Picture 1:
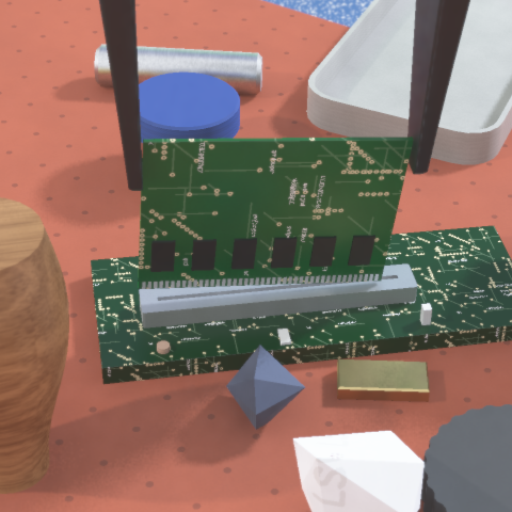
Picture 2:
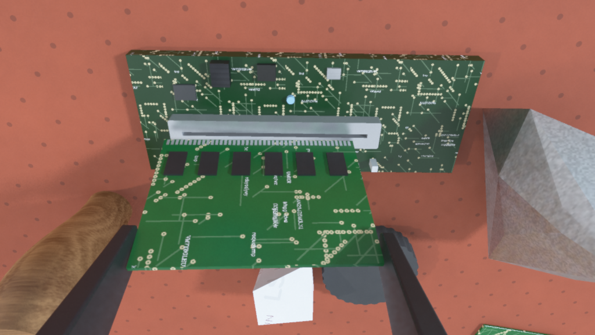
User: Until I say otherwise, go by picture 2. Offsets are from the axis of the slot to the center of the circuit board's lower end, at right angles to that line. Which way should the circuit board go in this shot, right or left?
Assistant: It should go right.
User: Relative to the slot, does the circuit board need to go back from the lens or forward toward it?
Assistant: Forward toward the lens, 2.0 mm.
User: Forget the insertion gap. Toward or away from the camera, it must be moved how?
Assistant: Toward the camera
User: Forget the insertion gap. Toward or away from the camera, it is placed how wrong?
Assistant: Too far away from the camera
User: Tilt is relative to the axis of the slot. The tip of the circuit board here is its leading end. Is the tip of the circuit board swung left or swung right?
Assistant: It's swung left.
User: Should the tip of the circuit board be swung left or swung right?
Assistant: It should be swung right.
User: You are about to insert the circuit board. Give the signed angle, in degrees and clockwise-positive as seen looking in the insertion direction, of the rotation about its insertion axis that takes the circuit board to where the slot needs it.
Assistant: -2°
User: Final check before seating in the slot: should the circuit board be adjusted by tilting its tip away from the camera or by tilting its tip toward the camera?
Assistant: It should be adjusted by tilting its tip 9° away from the camera.
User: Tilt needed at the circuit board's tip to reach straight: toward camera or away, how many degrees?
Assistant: Away, 9°
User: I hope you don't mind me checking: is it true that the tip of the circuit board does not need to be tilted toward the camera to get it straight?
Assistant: Yes
